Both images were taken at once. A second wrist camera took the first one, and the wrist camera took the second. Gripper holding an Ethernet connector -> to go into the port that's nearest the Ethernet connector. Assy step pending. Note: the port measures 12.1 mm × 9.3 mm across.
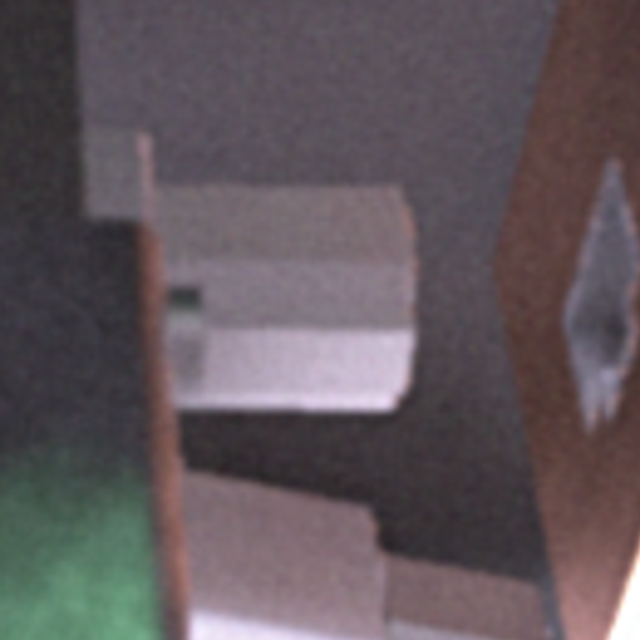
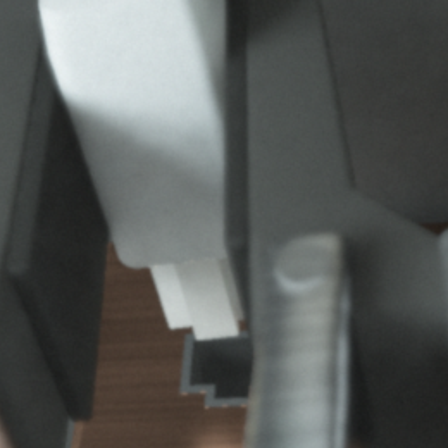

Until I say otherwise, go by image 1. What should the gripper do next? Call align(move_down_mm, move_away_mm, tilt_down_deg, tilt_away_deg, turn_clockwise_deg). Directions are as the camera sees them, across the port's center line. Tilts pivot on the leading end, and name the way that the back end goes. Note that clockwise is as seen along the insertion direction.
align(-0.8, -0.3, -1, -1, 3)
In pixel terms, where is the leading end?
[400, 298]
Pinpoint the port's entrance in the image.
[601, 293]
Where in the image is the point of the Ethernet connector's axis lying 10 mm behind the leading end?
[231, 297]
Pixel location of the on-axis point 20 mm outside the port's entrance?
[265, 280]
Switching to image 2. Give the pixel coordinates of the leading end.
[218, 302]
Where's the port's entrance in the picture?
[237, 360]
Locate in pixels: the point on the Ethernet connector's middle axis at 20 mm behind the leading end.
[185, 188]
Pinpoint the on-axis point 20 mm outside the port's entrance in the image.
[214, 256]
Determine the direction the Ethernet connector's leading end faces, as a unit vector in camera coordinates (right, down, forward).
[0.17, 0.76, 0.62]
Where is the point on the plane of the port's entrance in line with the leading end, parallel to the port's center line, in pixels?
[232, 363]
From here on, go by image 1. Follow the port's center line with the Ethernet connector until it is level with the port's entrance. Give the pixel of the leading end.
[600, 305]
